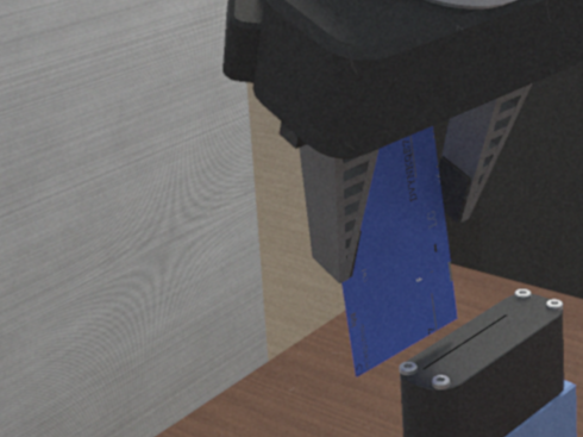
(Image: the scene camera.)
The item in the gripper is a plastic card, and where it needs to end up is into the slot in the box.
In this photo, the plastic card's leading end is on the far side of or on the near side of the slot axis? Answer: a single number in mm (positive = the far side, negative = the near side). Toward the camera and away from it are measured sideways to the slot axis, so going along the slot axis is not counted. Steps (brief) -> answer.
Tip at (408, 346), slot at (466, 341)
Gap along the axis ≈ 6.2 mm
Pushed straight in, it lands at (409, 361)
Its miss has a component of 18.7 px to the near side
Scale that way ≈ 1.3 px/mm
Offset = 18.7 / 1.3 = 14.4 mm
Answer: -14.4

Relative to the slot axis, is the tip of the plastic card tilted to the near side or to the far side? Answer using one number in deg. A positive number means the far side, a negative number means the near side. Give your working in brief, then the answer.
If it were straight, the plastic card would be seen about 61° from end-on
It's seen about 61° from end-on
Its top leans 61 - 61 = 0°
Answer: 0

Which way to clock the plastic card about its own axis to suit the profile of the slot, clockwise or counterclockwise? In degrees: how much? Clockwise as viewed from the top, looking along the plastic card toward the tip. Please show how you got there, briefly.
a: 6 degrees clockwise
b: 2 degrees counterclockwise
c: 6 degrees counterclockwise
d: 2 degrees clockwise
Across its tip, its midline runs from (359, 375) to (454, 319)
Matched to the slot, that would run from (364, 377) to (449, 318)
So it's rolled about 6° clockwise
Answer: c

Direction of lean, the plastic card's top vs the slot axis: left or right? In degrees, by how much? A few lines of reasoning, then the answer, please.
Tip at (408, 346)
50 mm back along its center line: (391, 226)
If it were straight, that would be at (402, 226)
The difference has a component of 10.9 px left
At about 2.65 px/mm, that's 10.9 / 2.65 = 4.1 mm
Its top leans asin(4.1 / 50) = 5° that way, so its tip points right
Answer: left, 5 degrees

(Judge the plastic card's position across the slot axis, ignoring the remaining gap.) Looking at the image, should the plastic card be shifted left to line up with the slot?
No

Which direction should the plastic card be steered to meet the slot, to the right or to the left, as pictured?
It should be steered to the right.
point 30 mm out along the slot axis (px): (463, 271)
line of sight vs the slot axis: 61 degrees
